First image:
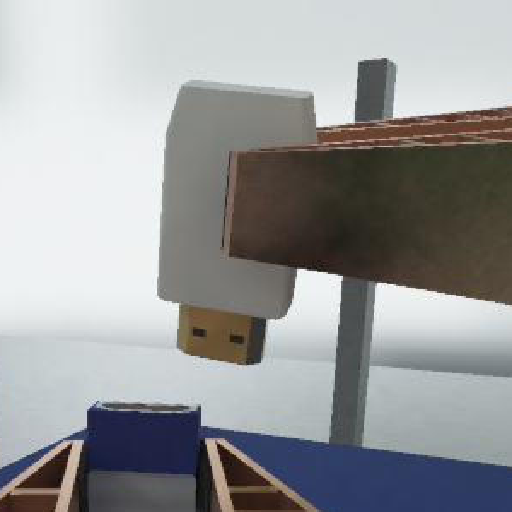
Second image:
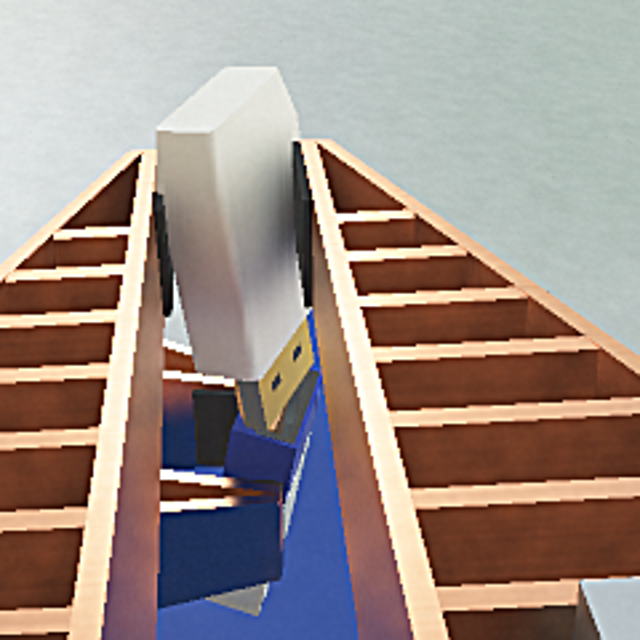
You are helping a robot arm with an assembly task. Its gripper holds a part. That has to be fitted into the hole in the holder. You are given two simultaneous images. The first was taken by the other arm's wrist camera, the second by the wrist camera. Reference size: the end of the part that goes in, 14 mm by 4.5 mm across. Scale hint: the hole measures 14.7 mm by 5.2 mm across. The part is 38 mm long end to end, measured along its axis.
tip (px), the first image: [218, 355]
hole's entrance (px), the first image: [145, 407]
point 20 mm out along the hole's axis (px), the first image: [148, 282]
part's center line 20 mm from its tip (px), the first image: [232, 229]
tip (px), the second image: [275, 394]
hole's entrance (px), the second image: [280, 399]
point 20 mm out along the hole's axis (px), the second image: [308, 269]
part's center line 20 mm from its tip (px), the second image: [247, 249]
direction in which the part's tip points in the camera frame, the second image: [0.17, 0.87, 0.46]
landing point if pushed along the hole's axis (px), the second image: [262, 452]
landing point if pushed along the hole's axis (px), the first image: [216, 410]
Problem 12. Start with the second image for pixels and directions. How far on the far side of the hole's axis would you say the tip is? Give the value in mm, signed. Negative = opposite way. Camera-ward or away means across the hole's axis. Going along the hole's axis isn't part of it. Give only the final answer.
-11.6
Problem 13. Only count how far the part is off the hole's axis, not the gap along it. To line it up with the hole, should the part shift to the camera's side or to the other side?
the other side
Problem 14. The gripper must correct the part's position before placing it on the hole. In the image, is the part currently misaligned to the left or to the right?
To the left
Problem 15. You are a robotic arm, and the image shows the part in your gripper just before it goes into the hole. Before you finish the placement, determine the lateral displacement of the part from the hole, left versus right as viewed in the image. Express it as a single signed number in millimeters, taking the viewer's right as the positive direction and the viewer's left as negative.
-0.8 mm
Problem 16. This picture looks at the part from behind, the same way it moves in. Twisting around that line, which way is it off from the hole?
Clockwise.
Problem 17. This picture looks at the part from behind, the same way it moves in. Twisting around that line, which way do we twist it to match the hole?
Counterclockwise.
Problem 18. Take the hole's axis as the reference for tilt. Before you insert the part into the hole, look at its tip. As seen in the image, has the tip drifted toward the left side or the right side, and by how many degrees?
The right side, 18.5 degrees
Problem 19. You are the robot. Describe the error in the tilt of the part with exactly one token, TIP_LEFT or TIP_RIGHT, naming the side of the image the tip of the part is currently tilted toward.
TIP_RIGHT
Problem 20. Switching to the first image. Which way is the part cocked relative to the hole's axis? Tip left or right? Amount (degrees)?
2.4 deg left
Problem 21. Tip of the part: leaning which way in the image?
Left
